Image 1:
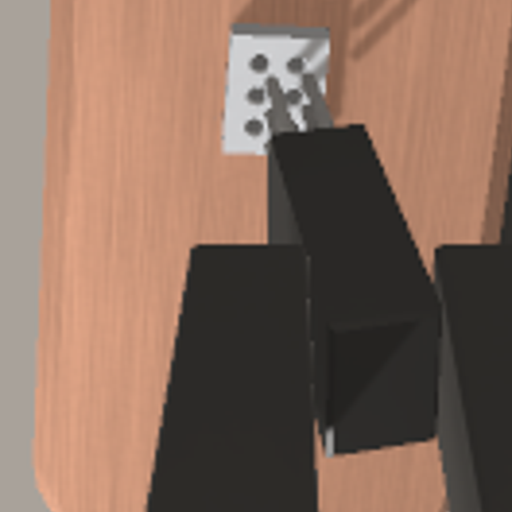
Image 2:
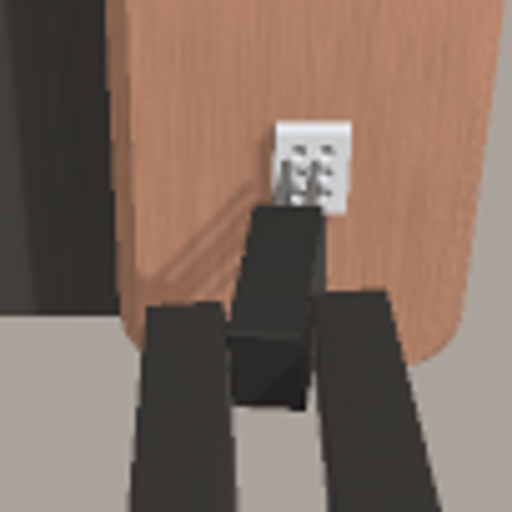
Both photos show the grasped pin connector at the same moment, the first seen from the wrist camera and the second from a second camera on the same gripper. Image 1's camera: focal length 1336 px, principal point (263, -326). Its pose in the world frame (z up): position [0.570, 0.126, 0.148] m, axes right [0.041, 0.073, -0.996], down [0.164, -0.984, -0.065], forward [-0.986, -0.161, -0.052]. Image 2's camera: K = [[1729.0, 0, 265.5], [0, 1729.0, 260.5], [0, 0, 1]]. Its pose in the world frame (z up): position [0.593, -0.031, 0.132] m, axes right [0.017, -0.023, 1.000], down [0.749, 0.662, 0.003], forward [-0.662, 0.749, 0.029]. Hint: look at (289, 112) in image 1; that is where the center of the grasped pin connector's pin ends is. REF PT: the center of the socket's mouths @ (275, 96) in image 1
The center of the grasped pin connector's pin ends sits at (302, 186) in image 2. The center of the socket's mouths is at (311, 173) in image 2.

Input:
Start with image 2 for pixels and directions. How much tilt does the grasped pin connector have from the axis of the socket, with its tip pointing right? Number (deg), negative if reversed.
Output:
9

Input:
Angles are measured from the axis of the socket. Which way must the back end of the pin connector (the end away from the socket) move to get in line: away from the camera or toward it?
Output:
Away from the camera

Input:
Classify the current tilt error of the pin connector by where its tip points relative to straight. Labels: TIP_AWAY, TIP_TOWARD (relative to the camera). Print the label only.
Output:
TIP_AWAY

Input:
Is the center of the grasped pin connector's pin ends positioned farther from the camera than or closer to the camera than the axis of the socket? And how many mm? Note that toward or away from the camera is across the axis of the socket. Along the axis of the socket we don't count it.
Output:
0.1 mm closer

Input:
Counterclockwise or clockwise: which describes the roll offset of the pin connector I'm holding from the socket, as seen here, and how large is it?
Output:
Counterclockwise, 4°.

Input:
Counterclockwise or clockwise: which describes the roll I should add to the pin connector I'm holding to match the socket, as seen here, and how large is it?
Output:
Clockwise, 4°.
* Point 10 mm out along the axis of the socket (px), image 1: (282, 187)
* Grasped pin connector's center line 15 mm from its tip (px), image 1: (342, 265)
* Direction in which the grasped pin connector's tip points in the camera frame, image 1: [-0.19, -0.29, 0.94]
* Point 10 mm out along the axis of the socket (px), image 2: (316, 247)
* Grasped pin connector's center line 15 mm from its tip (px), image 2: (280, 298)
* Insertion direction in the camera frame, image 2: [-0.02, -0.68, 0.74]
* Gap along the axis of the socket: 1.8 mm
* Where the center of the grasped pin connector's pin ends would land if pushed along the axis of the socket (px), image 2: (301, 173)
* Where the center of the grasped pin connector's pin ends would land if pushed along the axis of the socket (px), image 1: (288, 97)

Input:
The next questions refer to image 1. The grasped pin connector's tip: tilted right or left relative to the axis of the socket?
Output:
Left

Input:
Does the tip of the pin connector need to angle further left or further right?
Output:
Further right
